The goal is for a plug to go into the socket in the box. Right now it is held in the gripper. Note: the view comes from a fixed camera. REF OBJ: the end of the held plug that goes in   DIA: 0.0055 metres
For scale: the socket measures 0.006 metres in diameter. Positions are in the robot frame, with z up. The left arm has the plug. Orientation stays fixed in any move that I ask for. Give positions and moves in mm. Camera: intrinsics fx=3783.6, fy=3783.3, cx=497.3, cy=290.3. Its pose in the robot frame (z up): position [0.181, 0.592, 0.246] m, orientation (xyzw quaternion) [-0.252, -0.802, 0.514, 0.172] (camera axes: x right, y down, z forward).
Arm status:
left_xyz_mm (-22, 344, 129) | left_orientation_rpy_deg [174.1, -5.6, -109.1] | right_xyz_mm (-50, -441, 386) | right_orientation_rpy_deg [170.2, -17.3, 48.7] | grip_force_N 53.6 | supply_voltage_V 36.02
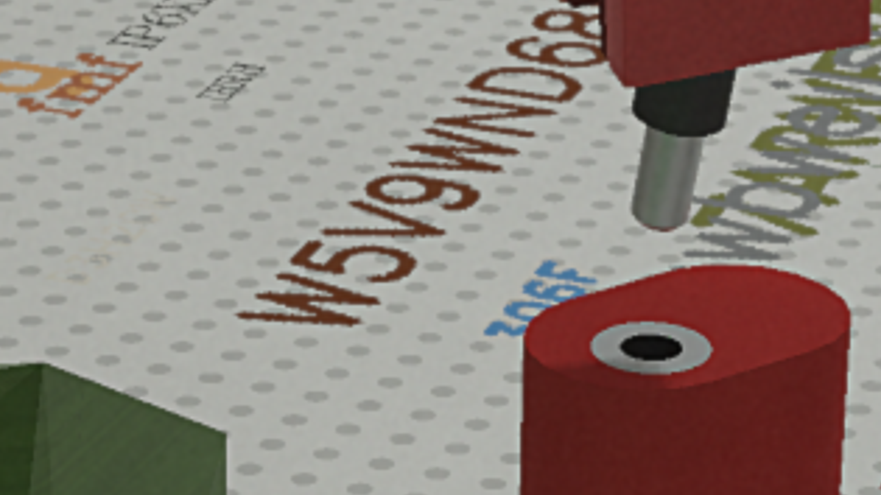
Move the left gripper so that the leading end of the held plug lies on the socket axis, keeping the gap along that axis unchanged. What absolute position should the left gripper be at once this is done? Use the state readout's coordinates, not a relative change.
(-22, 344, 129)
